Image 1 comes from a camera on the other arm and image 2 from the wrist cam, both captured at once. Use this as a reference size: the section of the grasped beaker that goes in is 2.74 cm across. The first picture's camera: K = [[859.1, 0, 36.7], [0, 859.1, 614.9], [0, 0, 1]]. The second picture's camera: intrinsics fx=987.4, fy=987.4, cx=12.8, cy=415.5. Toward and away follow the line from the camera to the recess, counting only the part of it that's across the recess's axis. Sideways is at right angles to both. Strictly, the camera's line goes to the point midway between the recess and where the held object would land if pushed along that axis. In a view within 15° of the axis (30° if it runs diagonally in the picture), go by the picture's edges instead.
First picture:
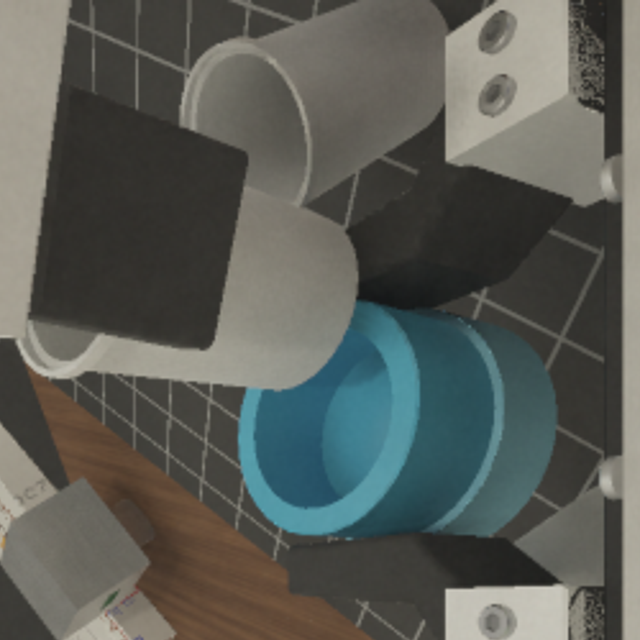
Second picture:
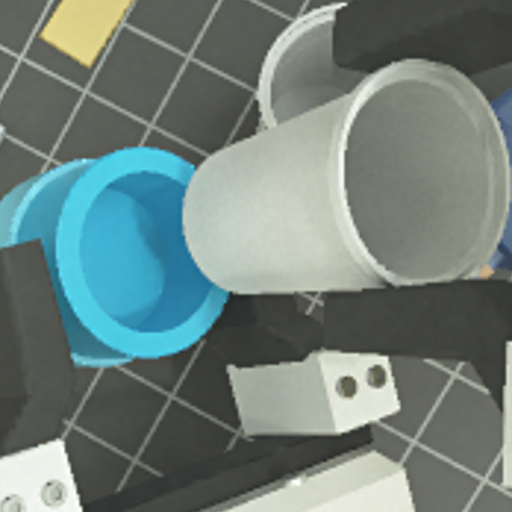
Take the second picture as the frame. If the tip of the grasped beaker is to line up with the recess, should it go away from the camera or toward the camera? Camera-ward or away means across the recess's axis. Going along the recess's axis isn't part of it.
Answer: Toward
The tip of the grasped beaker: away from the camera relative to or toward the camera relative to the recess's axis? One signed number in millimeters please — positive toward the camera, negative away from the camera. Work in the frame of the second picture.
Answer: -18.6
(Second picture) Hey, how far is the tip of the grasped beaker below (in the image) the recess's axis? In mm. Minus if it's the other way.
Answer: -2.0
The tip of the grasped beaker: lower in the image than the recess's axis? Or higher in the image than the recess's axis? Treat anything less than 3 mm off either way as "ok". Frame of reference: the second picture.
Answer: ok
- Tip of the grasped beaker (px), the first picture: (290, 305)
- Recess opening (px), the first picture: (317, 419)
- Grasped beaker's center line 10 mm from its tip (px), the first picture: (245, 294)
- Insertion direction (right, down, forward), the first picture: [0.87, 0.00, 0.49]
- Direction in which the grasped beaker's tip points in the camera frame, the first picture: [0.87, 0.00, 0.49]
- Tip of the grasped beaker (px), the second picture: (243, 220)
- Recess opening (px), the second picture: (150, 252)
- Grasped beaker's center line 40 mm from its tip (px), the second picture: (410, 182)
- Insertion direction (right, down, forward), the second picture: [-0.41, -0.03, 0.91]
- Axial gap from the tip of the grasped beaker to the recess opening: 4.6 mm
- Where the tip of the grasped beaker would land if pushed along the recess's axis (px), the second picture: (228, 224)
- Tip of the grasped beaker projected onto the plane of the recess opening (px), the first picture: (310, 310)
